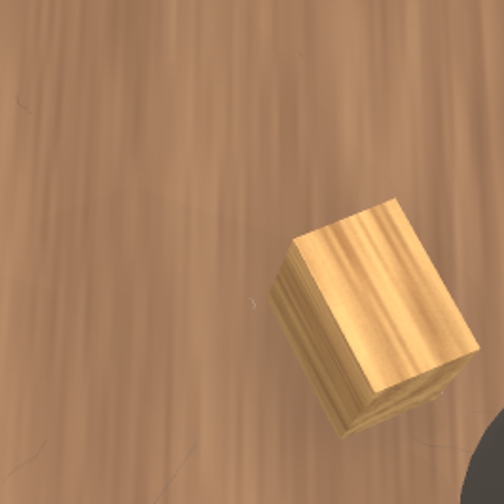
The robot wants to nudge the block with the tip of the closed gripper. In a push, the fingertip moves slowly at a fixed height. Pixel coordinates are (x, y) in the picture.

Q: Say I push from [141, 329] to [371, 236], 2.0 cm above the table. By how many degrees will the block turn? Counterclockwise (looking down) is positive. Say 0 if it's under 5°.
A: -74
